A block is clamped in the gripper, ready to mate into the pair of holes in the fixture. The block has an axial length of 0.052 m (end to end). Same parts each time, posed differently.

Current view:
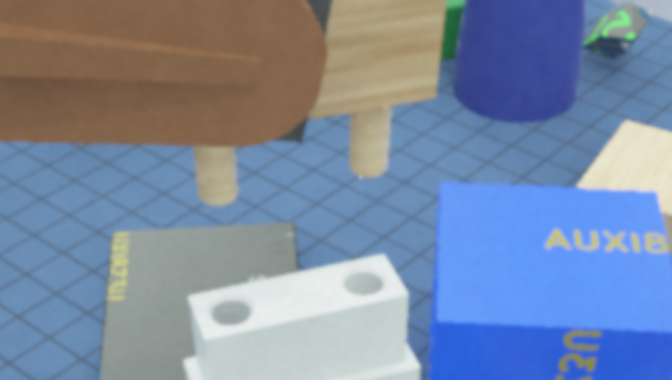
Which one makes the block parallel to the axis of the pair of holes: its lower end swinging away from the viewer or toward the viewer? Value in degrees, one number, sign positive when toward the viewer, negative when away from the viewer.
6

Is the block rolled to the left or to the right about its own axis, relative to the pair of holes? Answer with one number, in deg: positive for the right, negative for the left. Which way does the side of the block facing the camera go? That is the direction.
-1

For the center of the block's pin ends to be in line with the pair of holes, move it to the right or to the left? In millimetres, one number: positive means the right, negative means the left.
0

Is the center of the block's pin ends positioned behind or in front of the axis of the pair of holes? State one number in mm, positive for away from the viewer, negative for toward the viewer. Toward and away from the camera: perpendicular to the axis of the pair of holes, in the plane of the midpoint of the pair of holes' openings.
-2

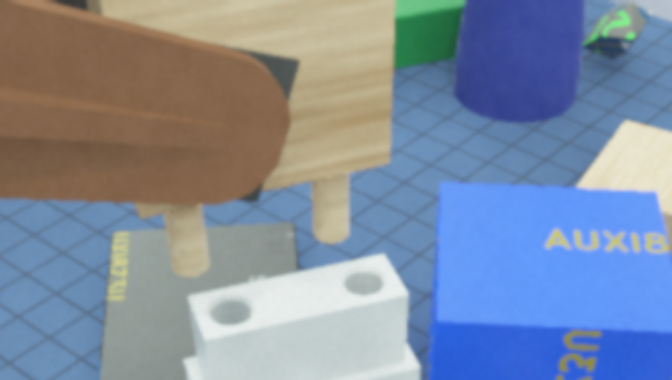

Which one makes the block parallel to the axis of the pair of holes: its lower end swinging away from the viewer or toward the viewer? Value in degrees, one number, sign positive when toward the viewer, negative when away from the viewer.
0

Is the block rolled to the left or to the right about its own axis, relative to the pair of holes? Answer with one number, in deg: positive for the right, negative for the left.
2

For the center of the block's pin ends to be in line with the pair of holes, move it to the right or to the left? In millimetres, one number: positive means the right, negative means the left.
5

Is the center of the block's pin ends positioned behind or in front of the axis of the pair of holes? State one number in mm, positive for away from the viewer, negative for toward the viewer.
-3

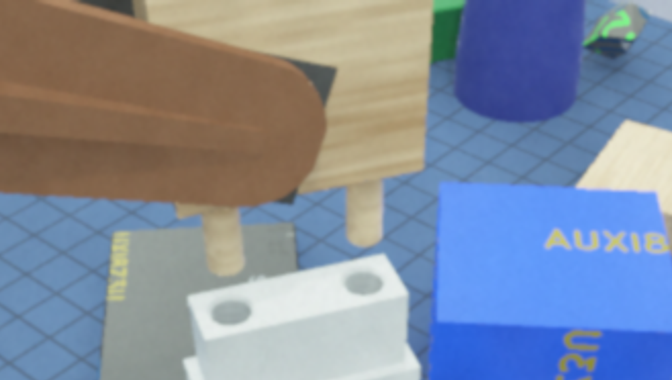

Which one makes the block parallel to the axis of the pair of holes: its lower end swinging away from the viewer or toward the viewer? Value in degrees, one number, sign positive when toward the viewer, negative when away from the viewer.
0

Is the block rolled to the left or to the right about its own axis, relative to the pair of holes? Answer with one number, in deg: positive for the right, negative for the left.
0

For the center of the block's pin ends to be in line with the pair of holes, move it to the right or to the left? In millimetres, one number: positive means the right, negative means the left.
0

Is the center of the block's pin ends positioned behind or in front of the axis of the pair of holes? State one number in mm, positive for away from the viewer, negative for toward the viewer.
0

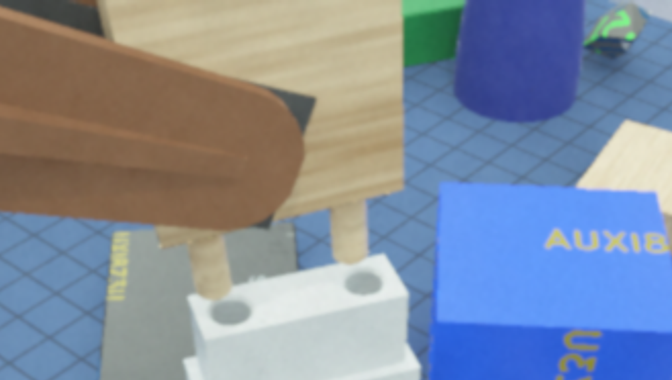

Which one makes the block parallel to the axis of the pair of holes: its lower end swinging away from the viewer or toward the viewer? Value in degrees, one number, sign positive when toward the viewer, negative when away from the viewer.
1

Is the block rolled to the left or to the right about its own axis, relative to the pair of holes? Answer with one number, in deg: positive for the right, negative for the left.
0

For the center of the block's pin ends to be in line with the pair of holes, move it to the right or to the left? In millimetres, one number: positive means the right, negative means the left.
2

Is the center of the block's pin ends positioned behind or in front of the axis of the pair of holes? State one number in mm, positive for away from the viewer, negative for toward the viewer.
-1

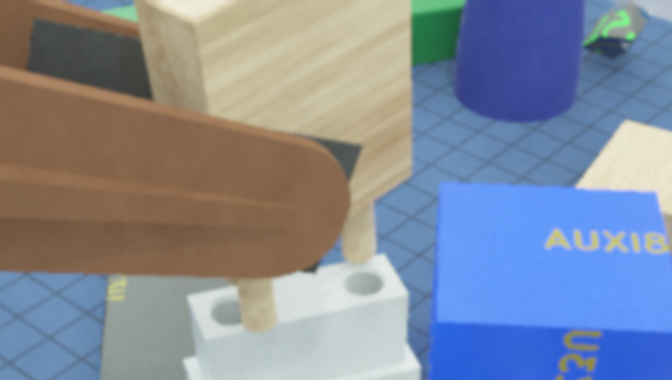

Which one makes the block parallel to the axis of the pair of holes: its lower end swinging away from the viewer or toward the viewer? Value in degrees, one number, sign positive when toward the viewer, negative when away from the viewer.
1

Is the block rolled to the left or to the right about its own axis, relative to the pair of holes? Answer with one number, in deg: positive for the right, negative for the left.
27

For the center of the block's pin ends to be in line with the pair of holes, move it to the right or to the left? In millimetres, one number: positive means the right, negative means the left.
-2

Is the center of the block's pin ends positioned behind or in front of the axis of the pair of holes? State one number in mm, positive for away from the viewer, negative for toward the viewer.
1

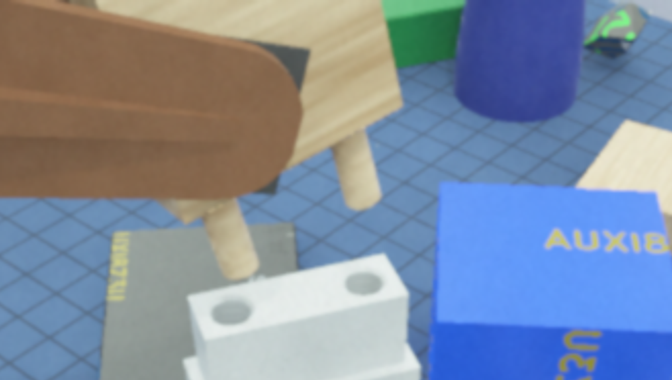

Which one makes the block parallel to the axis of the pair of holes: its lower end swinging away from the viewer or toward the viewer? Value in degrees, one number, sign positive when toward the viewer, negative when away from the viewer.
-4

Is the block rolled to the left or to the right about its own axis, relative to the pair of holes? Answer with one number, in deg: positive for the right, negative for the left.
14

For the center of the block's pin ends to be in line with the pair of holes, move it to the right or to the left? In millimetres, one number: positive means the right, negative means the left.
-1

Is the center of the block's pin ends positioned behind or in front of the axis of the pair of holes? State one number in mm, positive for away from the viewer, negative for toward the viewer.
-2

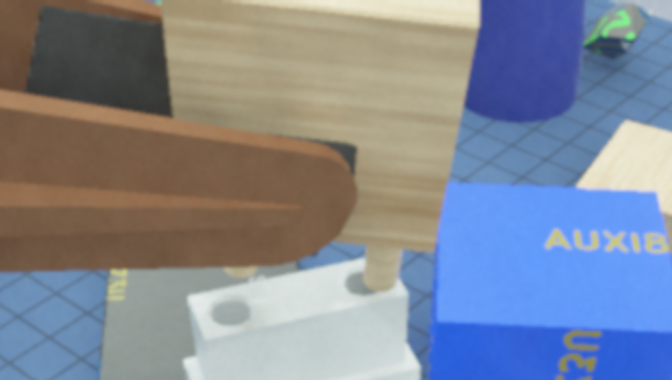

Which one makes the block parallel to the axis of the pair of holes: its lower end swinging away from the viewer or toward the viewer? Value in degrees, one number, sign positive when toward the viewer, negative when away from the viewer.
13

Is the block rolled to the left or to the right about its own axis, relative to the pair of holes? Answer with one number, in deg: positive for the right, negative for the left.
-23

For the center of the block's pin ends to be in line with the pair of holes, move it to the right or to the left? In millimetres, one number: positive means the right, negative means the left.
-2

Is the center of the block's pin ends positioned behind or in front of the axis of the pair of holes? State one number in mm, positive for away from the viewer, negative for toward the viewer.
1

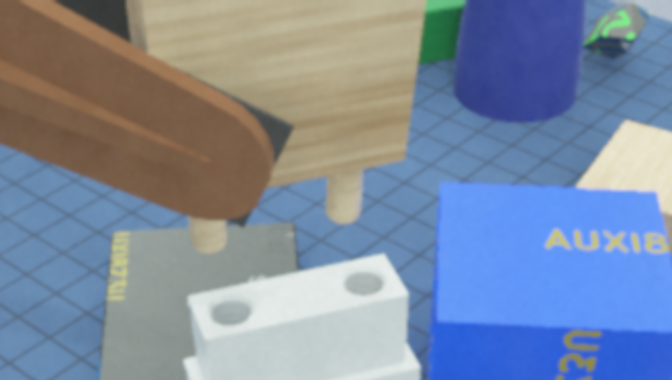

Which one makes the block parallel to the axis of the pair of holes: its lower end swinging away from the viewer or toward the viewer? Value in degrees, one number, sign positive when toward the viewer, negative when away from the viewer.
10

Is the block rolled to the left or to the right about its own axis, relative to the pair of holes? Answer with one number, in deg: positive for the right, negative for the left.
1

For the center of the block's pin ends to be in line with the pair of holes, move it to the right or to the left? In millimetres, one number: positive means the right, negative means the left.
3

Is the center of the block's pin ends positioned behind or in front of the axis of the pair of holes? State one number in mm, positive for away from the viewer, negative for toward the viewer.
7
